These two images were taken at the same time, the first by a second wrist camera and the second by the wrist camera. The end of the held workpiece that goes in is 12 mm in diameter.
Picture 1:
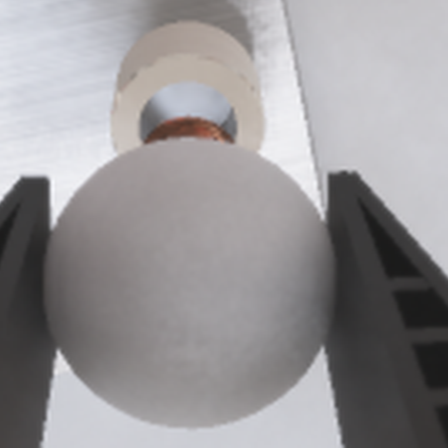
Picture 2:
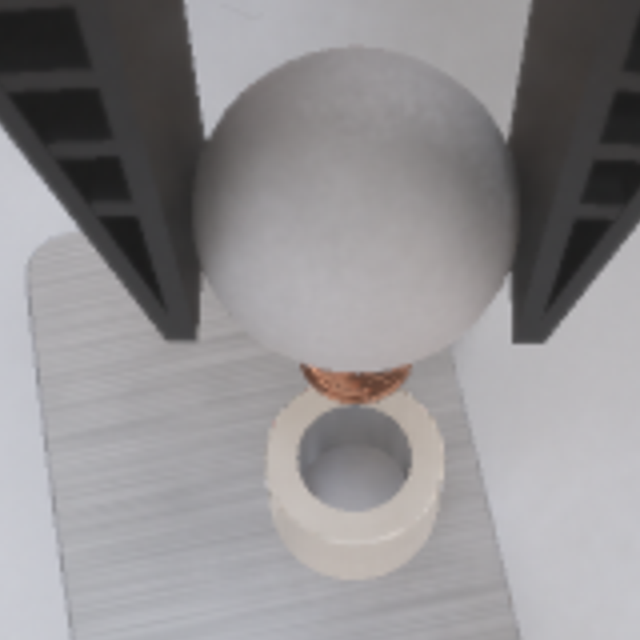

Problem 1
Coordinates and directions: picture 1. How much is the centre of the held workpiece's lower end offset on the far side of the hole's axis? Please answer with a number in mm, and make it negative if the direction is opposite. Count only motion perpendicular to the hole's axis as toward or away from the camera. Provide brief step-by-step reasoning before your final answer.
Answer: Picture 1: leading end at (188, 161), hole at (187, 128)
Picture 2: leading end at (355, 353), hole at (354, 457)
Let g be the gap along the axis, d the offset away from picture 1's camera, and s the offset to the right in picture 1
s ≈ 0.1 mm
In picture 1 it looks 3.8 mm out along the axis: 0.38 g + 0.93 d = 3.8
In picture 2 it looks 10.4 mm out along the axis: 0.36 g - 0.93 d = 10.4
Solving: g = 19.2 mm, d = -3.8 mm
Answer: -3.8
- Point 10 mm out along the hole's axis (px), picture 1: (188, 158)
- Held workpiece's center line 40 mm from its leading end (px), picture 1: (190, 358)
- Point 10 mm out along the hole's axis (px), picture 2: (354, 423)
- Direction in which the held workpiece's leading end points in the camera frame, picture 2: [-0.01, 0.26, 0.97]
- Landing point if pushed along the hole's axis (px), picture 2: (355, 426)
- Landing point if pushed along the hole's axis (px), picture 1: (187, 101)

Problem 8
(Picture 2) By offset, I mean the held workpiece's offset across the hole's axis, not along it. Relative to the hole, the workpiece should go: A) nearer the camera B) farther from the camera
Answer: A

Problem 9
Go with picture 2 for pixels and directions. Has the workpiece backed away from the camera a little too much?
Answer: Yes
